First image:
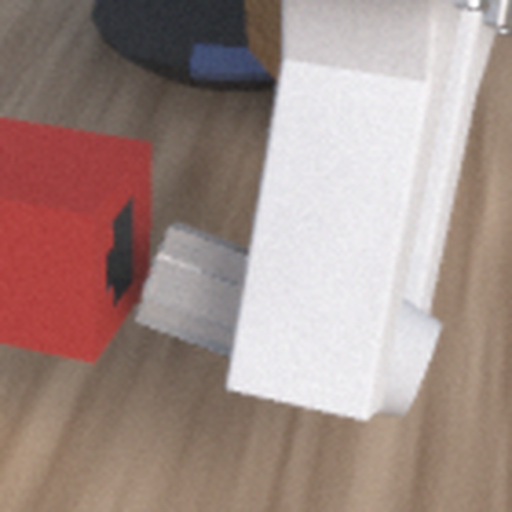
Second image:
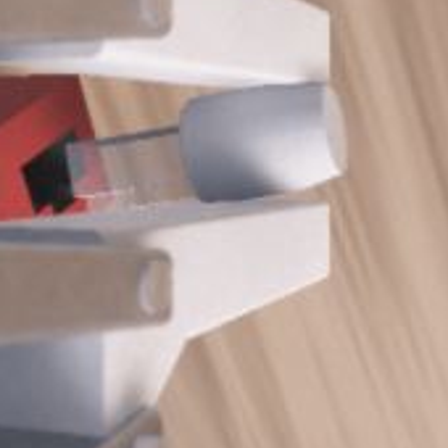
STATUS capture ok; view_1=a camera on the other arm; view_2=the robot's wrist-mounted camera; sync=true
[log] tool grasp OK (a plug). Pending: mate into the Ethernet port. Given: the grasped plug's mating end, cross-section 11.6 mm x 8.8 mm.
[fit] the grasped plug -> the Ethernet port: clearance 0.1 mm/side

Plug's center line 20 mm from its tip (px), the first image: (317, 331)
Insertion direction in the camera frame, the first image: [-0.93, -0.21, 0.32]
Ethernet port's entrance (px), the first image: (123, 251)
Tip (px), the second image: (89, 171)
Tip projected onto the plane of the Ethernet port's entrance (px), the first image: (121, 264)
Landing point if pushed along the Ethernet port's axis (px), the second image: (62, 170)
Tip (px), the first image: (154, 270)
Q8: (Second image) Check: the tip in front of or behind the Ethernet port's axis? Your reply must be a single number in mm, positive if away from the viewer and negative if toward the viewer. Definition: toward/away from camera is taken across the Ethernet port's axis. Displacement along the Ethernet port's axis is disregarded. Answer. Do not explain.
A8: 1
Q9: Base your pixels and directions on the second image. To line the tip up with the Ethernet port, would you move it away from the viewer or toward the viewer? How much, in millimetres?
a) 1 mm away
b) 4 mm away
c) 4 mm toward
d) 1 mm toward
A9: d
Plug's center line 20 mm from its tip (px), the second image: (237, 145)
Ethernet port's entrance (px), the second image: (55, 170)
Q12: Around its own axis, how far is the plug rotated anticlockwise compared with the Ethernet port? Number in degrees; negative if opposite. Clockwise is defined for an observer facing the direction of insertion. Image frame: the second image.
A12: -26
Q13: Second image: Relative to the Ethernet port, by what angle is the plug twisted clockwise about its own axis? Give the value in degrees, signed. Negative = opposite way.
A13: 26
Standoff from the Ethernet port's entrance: 4 mm
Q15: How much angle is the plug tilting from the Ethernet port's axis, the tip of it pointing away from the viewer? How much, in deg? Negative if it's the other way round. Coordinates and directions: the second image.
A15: -10
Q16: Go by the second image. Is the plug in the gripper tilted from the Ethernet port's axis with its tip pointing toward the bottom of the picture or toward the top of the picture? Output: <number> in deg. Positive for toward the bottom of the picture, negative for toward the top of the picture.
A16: 10
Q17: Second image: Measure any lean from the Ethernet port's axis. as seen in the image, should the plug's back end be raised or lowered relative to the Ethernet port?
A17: it should be lowered.
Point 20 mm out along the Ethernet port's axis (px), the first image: (289, 283)
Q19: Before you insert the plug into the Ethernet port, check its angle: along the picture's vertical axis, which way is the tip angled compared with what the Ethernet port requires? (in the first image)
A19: Up
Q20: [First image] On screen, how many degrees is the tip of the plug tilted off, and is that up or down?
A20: 9°, up
